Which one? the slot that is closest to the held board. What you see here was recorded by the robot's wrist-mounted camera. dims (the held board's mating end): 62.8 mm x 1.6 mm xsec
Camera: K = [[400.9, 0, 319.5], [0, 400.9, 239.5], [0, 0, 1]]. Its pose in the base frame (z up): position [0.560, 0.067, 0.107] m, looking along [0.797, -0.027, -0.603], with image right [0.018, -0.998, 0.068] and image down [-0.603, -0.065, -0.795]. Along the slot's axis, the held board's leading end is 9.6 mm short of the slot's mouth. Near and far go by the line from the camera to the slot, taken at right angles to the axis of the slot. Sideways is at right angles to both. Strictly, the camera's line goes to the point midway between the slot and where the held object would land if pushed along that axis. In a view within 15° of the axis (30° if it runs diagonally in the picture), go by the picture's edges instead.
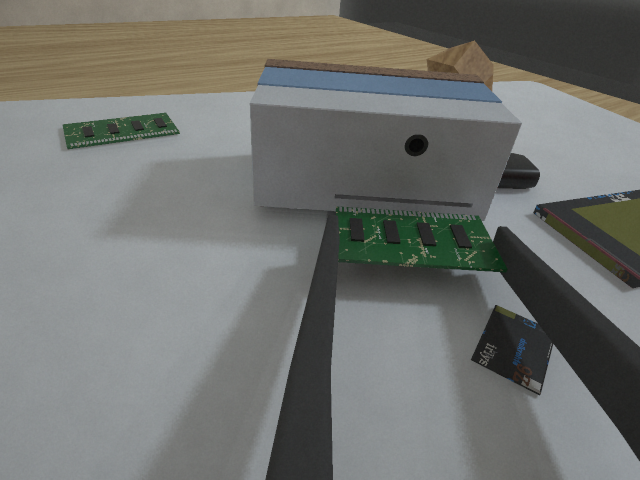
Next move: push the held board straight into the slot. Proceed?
Yes. It's lined up and straight, so push it straight in.

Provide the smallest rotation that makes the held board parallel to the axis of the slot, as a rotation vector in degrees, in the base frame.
[0, 0, 0]

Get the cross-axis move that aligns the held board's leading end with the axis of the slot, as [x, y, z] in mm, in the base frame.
[0.0, 0.1, -0.1]

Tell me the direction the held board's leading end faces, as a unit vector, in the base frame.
[1.00, 0.00, 0.00]
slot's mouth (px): (403, 200)
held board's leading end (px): (407, 212)
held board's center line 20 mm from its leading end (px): (415, 239)
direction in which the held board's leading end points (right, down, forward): [0.02, -0.60, 0.80]
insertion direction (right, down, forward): [0.02, -0.60, 0.80]
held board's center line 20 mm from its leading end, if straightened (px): (415, 239)
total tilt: 0 deg
